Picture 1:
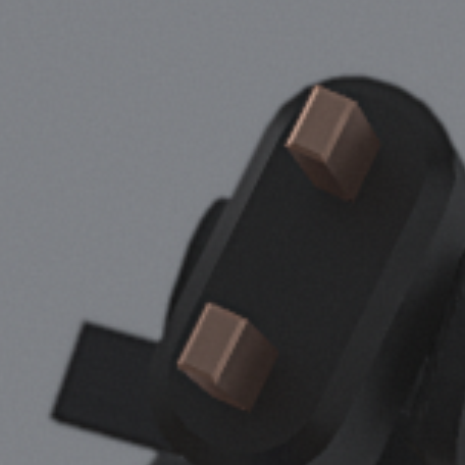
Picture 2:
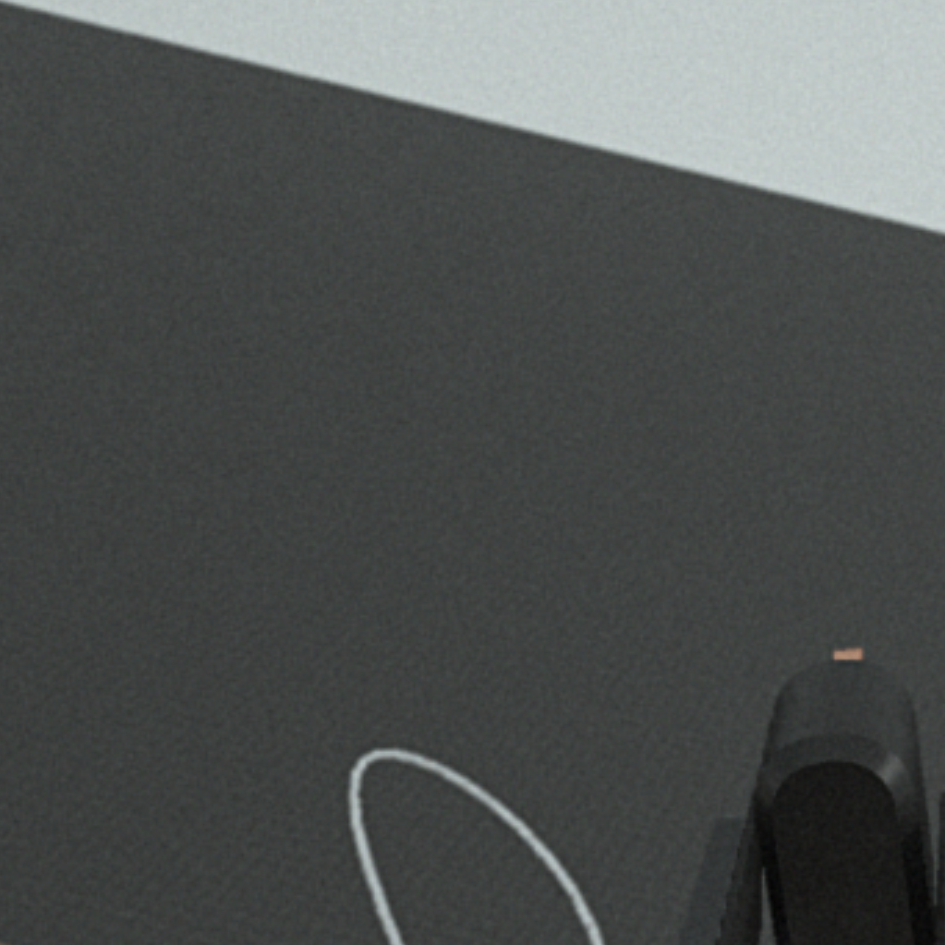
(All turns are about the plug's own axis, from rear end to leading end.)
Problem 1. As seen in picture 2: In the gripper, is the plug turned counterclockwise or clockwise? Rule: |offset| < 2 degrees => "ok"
Counterclockwise
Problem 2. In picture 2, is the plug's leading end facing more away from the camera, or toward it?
Away
